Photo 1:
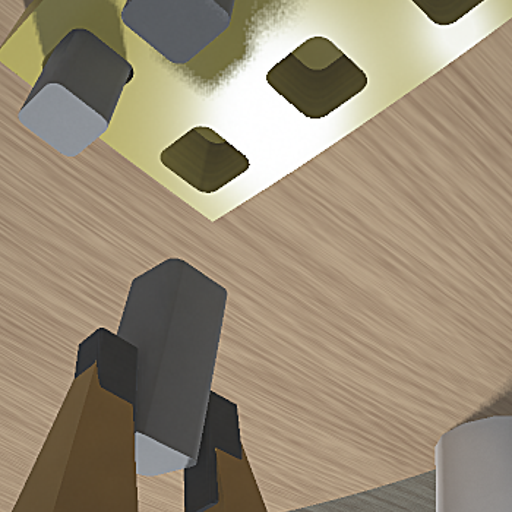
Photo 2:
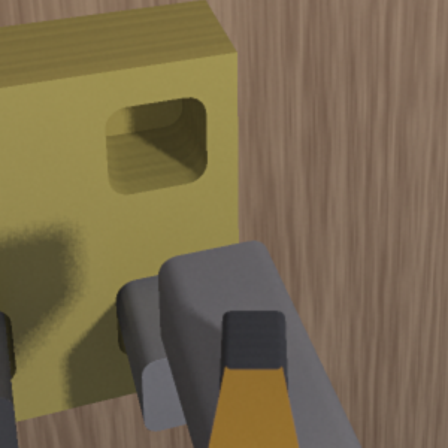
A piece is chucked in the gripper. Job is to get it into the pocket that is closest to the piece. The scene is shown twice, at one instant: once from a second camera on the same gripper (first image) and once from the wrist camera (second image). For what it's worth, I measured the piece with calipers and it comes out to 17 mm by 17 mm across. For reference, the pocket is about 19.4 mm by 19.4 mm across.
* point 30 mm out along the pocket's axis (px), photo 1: (185, 246)
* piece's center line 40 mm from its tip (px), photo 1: (140, 448)
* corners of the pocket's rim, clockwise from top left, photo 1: (153, 157), (202, 120), (256, 164), (206, 197)
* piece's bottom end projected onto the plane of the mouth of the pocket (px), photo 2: (156, 142)
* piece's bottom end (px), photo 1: (179, 288)
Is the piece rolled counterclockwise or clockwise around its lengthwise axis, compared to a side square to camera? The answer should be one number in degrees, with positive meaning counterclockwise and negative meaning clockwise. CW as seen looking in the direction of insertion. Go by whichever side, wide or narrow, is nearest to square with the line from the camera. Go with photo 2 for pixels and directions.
-15
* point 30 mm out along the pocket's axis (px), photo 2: (196, 247)
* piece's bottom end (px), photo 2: (214, 293)
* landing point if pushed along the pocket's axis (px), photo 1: (207, 162)
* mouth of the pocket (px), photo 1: (204, 160)
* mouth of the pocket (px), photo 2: (157, 146)
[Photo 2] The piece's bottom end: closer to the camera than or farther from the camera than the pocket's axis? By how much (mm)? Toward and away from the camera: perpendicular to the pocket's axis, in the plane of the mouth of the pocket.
closer, 0.9 mm
